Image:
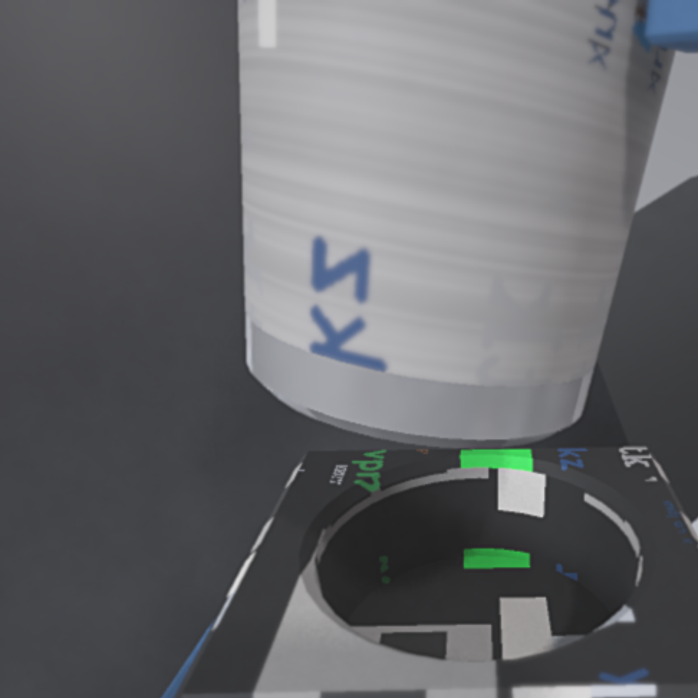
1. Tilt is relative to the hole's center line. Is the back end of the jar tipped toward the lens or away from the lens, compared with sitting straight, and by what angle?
Away from the lens, 3°
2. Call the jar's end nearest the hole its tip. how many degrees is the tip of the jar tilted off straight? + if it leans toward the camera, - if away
+3°
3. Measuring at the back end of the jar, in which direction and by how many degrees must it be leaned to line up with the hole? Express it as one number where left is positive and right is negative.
+10°
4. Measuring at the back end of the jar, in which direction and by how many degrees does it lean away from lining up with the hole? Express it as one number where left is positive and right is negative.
-10°
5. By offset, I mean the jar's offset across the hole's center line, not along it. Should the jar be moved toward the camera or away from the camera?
toward the camera
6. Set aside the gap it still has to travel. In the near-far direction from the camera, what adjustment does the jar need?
Move it nearer the camera.
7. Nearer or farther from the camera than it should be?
farther
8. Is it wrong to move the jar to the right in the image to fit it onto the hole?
No
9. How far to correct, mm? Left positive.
-8 mm
